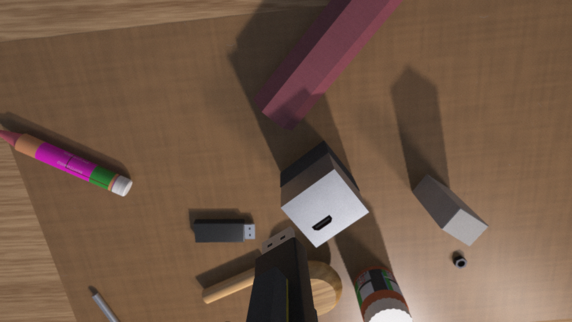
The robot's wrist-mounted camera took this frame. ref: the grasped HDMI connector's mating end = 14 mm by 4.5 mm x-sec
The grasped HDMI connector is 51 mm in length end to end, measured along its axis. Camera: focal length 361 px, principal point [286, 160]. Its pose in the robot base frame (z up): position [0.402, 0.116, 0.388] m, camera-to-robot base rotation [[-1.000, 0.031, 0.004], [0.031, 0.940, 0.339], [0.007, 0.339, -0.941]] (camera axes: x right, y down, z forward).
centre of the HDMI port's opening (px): [322, 223]
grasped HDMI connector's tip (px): [279, 237]
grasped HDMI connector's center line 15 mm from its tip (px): [280, 265]
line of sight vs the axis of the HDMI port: 30°
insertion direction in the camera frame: [-0.01, -0.34, 0.94]
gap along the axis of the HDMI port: 85.5 mm
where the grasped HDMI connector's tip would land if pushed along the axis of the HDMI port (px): [280, 163]
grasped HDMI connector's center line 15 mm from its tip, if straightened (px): [278, 259]

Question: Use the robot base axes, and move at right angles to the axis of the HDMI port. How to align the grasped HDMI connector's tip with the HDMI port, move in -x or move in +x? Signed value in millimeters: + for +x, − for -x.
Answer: -26.4

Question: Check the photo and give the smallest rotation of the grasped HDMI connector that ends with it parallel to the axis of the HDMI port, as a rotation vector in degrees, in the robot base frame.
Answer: [10, 2, 0]

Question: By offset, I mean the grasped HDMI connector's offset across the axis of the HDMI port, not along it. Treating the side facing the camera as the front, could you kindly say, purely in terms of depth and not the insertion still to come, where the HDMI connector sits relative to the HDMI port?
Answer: In front of it

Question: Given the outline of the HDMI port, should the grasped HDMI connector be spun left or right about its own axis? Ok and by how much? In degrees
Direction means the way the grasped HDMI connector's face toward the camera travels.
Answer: left, 3°

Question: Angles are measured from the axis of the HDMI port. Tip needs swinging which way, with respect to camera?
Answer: Away from the camera.

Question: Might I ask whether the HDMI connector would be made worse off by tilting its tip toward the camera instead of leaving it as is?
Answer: Yes

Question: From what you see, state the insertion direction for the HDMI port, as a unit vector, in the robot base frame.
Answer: [0.00, 0.00, -1.00]
